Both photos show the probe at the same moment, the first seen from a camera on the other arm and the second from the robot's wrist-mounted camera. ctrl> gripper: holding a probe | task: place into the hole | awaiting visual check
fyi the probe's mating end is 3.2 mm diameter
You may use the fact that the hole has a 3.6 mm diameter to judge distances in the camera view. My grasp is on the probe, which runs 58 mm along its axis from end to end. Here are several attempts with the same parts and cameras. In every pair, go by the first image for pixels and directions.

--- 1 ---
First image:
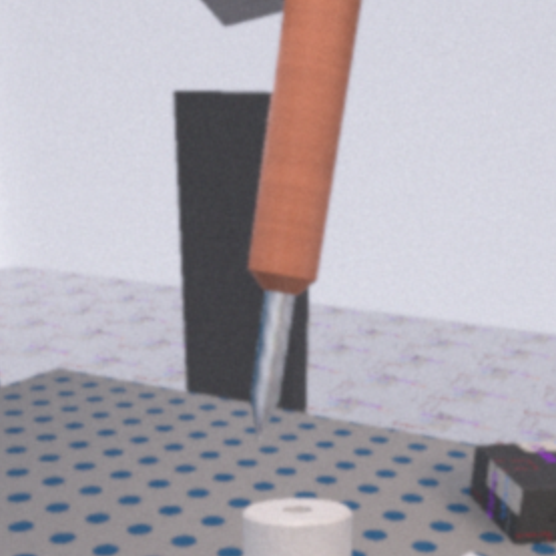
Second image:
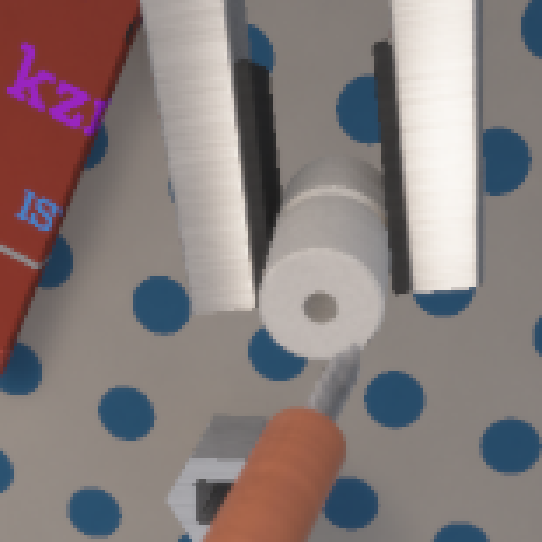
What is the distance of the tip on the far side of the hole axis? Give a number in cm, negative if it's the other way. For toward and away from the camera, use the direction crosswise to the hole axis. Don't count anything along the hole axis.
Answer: -0.02
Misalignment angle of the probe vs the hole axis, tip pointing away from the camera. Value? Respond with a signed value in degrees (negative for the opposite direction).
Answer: 3.2
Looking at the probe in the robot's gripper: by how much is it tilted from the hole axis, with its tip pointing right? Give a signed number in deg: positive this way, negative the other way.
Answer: -9.7
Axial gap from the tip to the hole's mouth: 0.83 cm

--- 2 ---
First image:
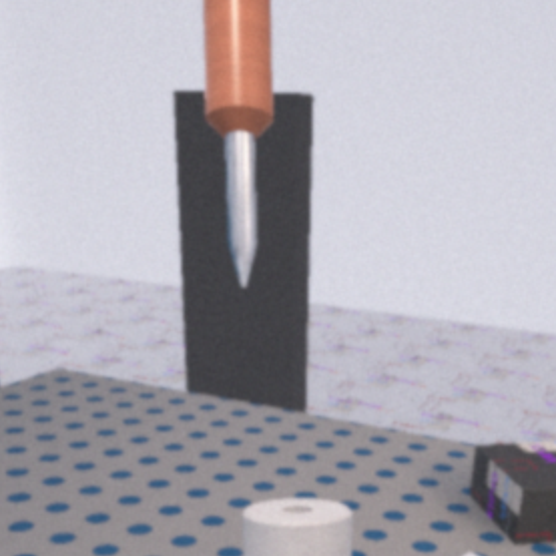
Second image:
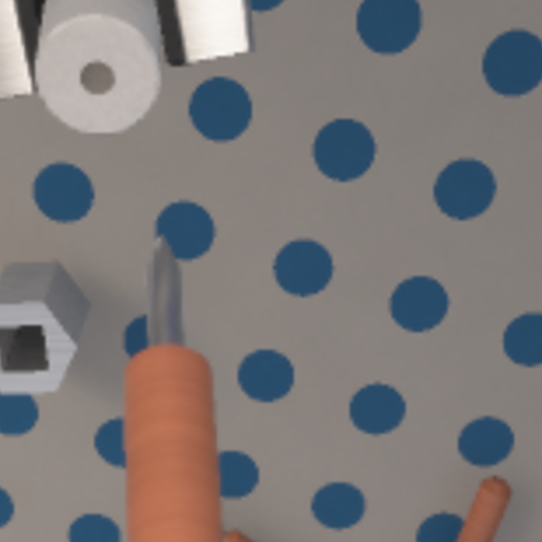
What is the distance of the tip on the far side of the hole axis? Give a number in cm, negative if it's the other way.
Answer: 0.47
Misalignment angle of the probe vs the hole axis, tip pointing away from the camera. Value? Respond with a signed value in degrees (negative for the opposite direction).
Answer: -9.0
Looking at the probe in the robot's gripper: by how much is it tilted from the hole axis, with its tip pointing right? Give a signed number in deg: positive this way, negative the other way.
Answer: 0.0
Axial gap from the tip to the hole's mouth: 2.52 cm

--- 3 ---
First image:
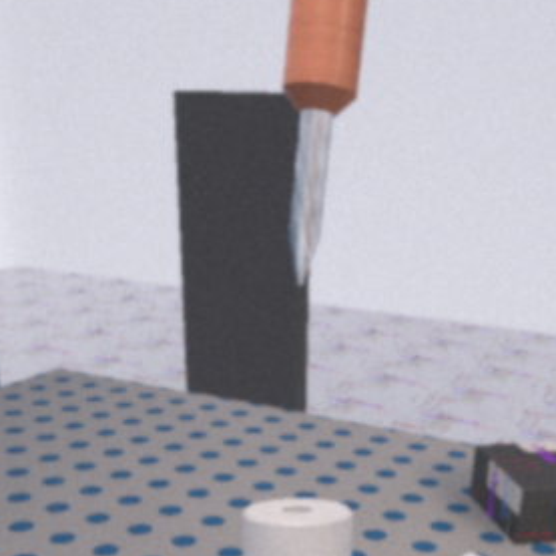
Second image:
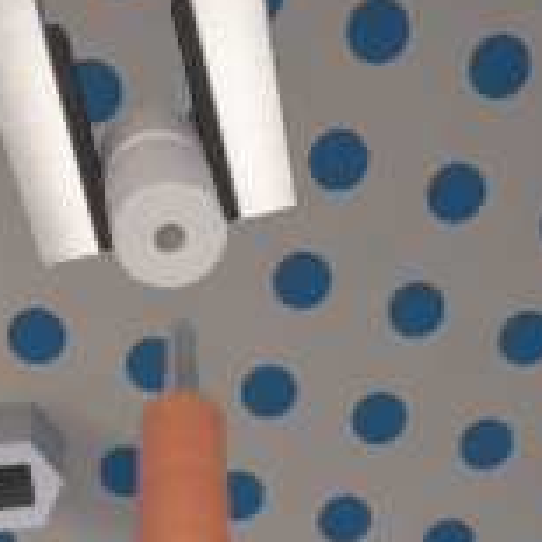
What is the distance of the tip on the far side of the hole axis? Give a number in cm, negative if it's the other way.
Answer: -0.44
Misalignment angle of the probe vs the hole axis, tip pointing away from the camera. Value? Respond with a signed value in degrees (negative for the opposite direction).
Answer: -0.6
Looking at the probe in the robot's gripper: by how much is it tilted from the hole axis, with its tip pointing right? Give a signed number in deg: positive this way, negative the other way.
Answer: -6.7
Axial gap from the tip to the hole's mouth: 2.51 cm

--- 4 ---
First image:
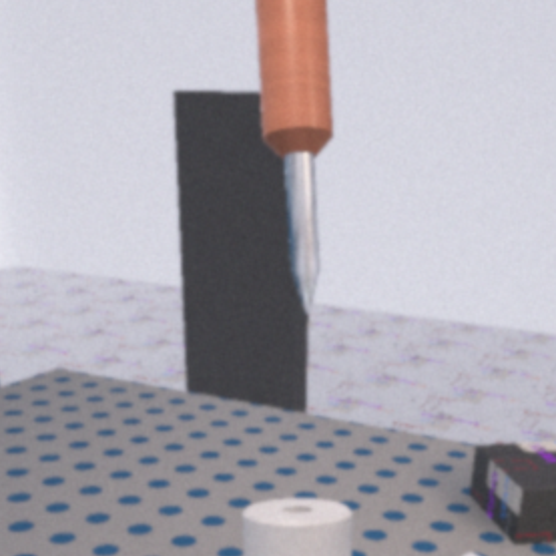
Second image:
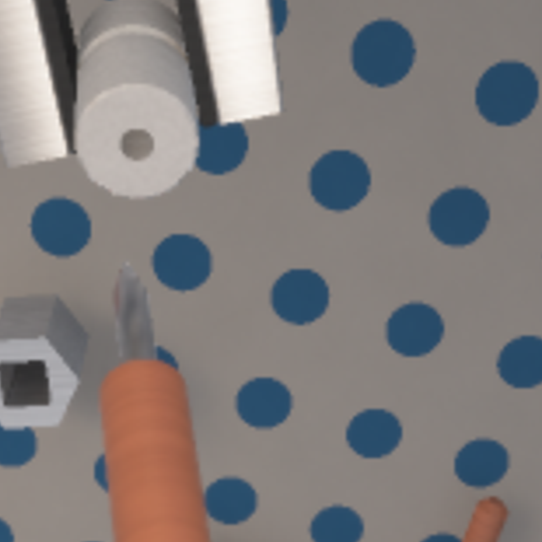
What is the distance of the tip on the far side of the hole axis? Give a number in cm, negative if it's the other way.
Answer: 0.01
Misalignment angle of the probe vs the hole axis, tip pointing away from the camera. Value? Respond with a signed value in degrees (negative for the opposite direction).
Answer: -5.7
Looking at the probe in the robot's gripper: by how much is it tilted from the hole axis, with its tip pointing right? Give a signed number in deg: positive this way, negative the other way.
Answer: 2.8
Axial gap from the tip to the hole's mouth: 2.22 cm
